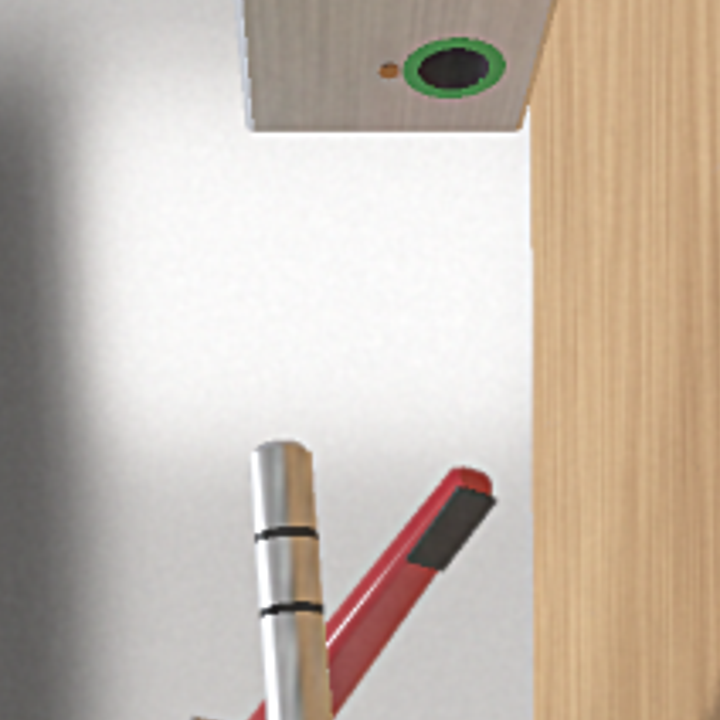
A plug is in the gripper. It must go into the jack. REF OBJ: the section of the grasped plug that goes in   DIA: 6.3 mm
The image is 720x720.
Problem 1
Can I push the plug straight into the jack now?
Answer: Not yet. Tilt the plug's tail end 4° left, pivoting on its tip. Move the plug 17 mm right and 8 mm closer to the camera. Then guide it straight in.

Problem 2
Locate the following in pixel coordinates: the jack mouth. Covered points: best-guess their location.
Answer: [453, 69]

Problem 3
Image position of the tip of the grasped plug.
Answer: [279, 446]

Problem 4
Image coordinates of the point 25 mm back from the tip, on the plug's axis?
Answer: [297, 693]

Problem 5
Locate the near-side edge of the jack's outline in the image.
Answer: [456, 47]

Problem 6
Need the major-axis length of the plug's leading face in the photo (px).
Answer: 44 px

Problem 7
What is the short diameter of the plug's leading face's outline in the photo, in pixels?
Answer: 14 px

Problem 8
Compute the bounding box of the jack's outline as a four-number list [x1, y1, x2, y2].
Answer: [418, 47, 489, 89]

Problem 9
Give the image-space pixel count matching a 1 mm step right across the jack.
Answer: 10.3

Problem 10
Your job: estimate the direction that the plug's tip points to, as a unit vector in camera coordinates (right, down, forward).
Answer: [-0.07, -0.99, 0.11]

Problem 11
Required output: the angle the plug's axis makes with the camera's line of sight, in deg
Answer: 72°

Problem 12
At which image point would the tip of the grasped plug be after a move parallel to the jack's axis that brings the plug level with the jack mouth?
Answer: [280, 116]

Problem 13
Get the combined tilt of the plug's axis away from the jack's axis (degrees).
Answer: 4°
